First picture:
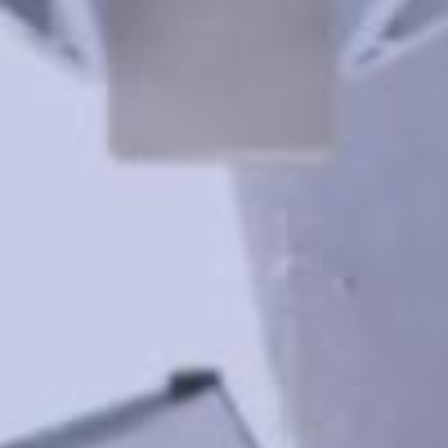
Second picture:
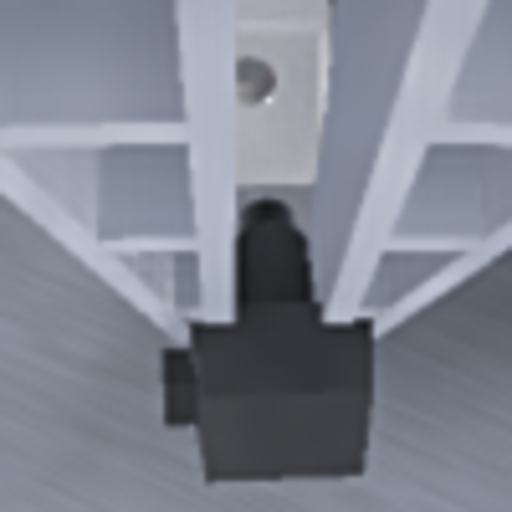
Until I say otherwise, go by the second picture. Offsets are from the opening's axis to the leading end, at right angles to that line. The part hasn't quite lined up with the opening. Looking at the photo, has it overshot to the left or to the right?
It has overshot to the right.
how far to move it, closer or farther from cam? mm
closer, 2.2 mm
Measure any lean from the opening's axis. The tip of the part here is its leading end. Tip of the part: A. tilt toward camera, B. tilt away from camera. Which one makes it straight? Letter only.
B
